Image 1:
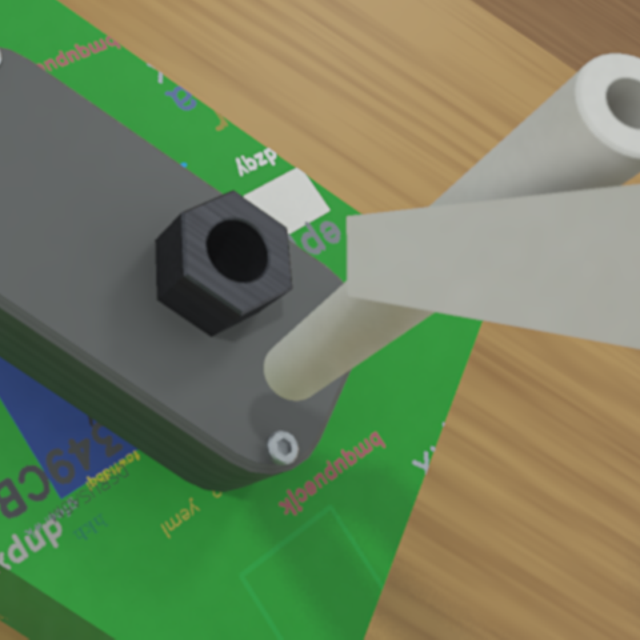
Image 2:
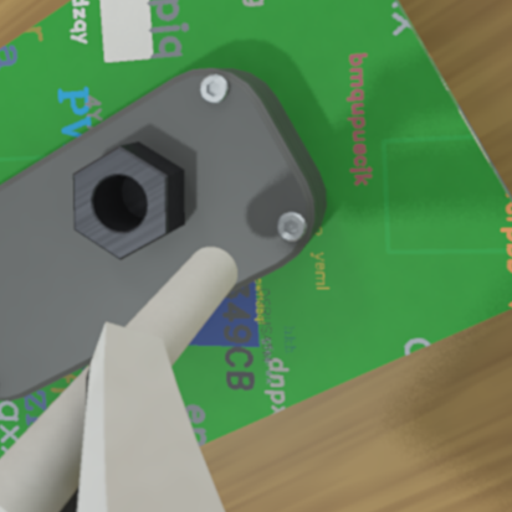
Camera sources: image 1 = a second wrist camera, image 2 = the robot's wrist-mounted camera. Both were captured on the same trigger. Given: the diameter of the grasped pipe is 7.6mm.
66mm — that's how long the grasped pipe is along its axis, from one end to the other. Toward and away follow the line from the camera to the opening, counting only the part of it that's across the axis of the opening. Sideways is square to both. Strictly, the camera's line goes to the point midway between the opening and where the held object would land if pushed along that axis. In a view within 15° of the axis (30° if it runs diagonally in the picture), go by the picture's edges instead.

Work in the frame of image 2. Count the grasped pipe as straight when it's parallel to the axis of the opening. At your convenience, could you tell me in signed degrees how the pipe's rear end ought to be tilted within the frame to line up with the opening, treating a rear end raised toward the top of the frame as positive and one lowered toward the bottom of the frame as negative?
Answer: +6°

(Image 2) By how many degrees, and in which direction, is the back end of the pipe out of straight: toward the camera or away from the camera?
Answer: 8°, away from the camera

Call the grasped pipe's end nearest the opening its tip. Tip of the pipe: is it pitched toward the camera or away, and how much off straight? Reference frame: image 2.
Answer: Toward, 8°

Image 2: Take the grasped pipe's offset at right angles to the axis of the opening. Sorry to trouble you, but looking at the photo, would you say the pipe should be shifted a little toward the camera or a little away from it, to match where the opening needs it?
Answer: away

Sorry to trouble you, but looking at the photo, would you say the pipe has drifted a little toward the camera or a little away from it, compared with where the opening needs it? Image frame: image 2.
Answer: toward

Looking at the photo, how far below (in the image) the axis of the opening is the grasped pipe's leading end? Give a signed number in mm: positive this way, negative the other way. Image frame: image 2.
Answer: 17

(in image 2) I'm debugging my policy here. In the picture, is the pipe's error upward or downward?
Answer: Downward
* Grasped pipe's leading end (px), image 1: (293, 370)
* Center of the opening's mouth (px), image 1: (238, 249)
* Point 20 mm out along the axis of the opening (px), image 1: (310, 188)
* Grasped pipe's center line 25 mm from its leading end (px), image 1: (373, 307)
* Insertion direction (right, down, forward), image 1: [-0.31, 0.35, 0.88]
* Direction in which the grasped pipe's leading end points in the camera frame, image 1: [-0.14, 0.34, 0.93]
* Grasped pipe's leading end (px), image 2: (213, 270)
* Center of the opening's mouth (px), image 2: (119, 203)
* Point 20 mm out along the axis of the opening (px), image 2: (72, 222)
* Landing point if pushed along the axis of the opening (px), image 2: (226, 259)
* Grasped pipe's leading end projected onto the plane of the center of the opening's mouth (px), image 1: (260, 388)
